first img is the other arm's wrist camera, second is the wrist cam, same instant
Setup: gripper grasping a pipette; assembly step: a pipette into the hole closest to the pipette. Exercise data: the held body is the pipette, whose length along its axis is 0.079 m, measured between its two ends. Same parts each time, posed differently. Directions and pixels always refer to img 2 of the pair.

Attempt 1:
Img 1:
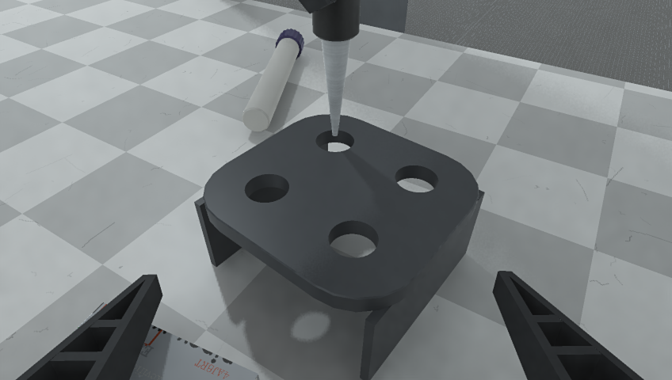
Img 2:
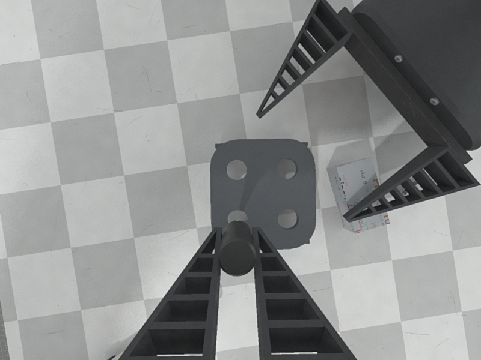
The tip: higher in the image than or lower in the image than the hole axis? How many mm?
0.0 mm

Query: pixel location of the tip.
(237, 221)

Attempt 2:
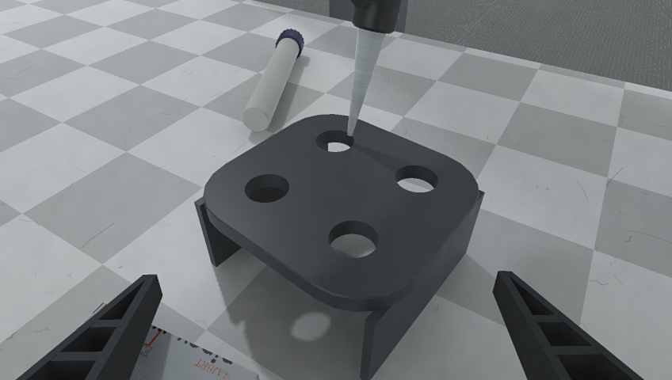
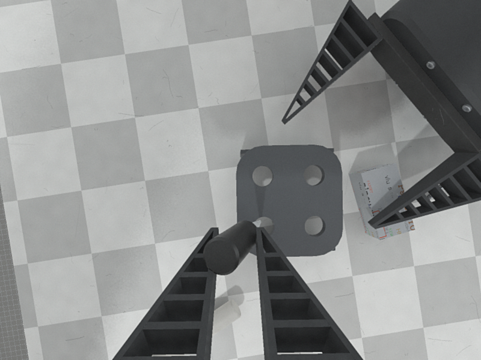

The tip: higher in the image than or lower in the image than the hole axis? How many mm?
4.5 mm higher

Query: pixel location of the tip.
(259, 221)
